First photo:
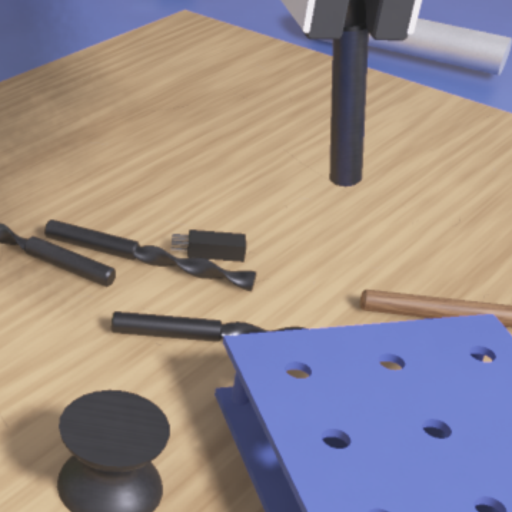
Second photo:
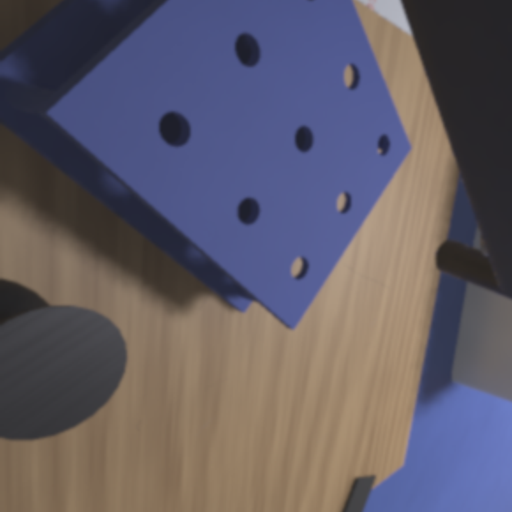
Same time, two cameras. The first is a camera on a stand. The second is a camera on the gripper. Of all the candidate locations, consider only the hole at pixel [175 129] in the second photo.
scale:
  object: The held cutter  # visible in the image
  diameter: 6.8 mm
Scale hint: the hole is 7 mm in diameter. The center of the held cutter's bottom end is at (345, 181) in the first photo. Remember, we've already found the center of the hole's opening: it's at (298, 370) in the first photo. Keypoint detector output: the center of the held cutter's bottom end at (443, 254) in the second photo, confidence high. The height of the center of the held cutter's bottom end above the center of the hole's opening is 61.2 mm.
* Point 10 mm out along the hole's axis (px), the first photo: (305, 339)
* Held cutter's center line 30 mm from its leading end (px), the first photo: (350, 39)
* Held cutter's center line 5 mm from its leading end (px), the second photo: (463, 262)
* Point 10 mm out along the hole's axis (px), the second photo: (214, 140)
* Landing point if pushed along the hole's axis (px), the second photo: (197, 182)
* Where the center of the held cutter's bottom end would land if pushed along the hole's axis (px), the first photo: (296, 399)
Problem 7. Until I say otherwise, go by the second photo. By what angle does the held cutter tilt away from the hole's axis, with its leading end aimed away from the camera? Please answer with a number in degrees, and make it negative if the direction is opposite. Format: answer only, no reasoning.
9
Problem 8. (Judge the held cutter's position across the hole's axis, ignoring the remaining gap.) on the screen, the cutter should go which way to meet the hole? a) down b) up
b
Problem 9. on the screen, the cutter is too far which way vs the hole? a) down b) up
a
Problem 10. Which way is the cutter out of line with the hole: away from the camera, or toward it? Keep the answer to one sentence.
It is out of line away from the camera.
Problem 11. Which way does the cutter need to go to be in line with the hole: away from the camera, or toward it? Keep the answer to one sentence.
It needs to go toward the camera.
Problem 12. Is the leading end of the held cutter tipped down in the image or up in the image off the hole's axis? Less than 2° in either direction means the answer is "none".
Up
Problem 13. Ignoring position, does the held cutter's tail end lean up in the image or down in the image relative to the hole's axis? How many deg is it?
Down, 4°
